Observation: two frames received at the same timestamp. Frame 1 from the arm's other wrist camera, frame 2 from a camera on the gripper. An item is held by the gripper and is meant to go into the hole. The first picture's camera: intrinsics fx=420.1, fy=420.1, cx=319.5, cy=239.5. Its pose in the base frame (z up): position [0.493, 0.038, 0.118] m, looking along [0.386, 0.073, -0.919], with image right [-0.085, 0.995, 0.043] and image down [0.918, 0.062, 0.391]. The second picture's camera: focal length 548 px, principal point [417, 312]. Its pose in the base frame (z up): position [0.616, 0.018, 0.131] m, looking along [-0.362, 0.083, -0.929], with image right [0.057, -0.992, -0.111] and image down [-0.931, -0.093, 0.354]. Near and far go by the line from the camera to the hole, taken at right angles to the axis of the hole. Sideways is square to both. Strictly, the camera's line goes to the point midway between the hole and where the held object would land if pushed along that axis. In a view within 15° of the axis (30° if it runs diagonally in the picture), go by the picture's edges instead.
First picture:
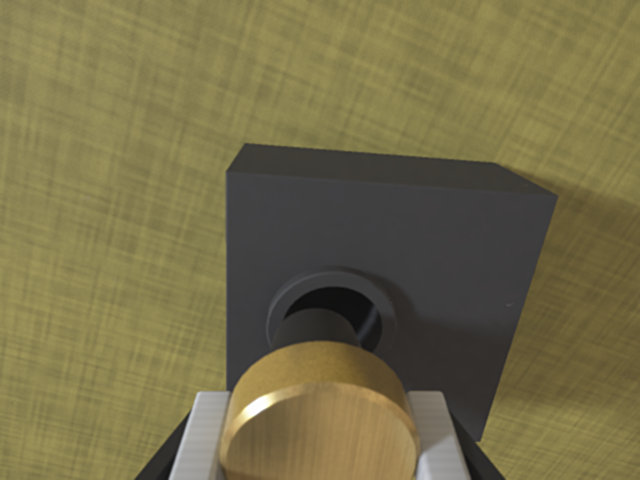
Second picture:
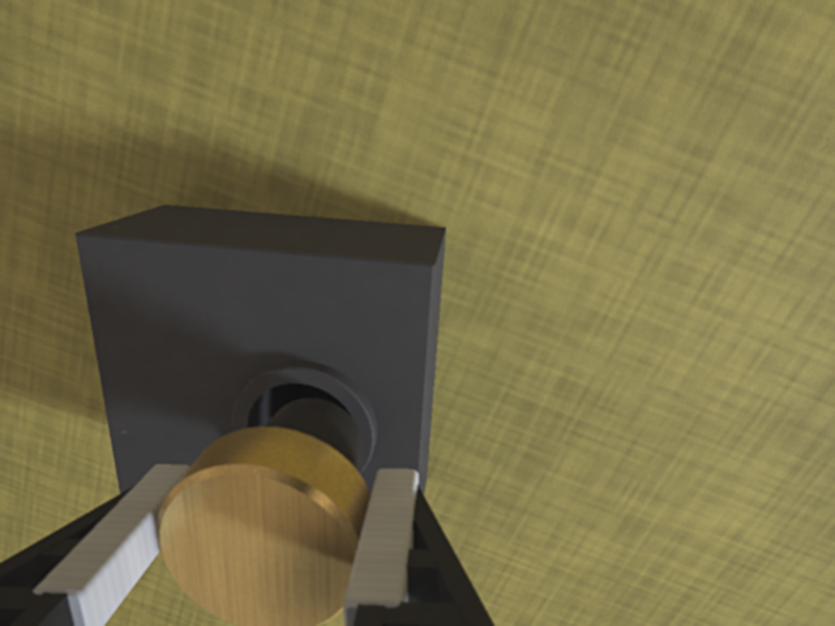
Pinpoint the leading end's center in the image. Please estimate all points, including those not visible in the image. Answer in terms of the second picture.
[316, 438]

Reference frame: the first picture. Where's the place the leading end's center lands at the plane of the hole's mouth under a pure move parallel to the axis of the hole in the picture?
[314, 334]

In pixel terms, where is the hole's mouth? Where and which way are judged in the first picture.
[332, 330]

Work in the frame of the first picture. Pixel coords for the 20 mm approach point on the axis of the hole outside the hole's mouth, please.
[339, 393]

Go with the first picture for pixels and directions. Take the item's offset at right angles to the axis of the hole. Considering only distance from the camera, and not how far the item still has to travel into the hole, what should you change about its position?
Move it closer to the camera

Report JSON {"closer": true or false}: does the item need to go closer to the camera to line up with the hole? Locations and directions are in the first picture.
{"closer": true}

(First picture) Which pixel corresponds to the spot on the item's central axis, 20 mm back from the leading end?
[318, 411]

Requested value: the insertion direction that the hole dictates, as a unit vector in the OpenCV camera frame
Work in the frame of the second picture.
[0.11, -0.35, 0.93]

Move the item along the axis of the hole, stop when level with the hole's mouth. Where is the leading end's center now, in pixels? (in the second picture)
[320, 429]

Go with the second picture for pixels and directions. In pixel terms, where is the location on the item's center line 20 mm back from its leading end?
[282, 506]

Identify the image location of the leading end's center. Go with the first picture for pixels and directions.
[315, 343]

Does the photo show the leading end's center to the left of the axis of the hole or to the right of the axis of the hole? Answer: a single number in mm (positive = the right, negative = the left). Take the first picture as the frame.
-4.2

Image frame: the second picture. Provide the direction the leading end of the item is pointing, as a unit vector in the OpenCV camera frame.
[0.11, -0.35, 0.93]

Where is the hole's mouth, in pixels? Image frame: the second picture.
[302, 433]

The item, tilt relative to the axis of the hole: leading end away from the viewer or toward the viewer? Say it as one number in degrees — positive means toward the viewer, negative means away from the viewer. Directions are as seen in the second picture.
0.0

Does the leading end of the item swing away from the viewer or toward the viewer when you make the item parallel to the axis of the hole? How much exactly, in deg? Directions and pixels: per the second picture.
0.0°
